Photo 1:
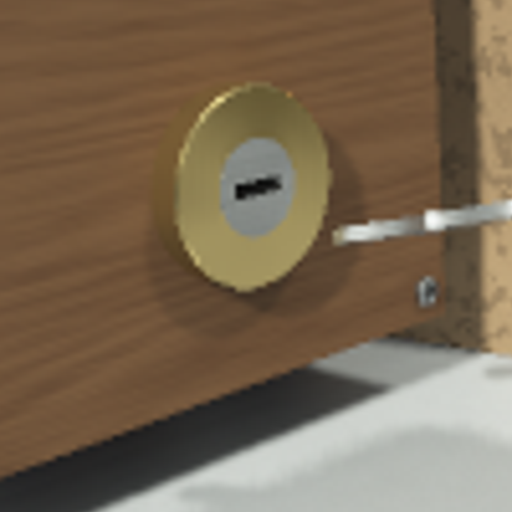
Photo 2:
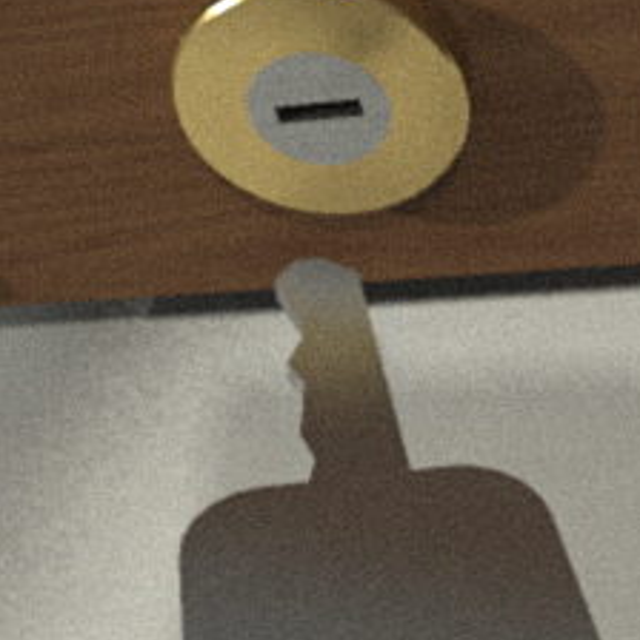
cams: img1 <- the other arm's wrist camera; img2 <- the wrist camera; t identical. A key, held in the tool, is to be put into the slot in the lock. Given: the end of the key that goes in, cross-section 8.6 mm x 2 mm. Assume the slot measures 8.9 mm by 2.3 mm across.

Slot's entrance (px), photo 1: [257, 187]
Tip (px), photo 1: [338, 237]
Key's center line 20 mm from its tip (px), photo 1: [466, 217]
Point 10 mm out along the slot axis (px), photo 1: [304, 195]
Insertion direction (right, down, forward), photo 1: [-0.75, -0.15, 0.65]
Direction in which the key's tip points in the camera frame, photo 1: [-0.89, 0.12, 0.44]
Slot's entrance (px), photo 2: [319, 110]
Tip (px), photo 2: [308, 268]
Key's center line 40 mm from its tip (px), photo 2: [372, 567]
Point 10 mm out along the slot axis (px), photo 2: [305, 180]
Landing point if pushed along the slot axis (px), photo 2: [329, 149]
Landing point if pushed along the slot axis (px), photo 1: [259, 222]
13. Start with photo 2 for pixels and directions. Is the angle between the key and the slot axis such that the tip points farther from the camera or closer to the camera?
Farther
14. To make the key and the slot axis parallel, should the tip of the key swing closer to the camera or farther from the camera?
Closer
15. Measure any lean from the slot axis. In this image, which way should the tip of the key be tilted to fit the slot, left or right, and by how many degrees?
Right, 11.7 degrees
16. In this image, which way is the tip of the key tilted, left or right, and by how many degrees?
Left, 11.7 degrees
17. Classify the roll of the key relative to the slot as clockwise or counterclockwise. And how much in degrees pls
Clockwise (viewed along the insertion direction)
Clockwise, 12.3 degrees
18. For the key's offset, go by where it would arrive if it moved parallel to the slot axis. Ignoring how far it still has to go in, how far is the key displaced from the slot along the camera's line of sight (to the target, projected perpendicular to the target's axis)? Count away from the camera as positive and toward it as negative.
+4.9 mm
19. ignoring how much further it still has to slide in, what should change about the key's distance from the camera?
make it closer
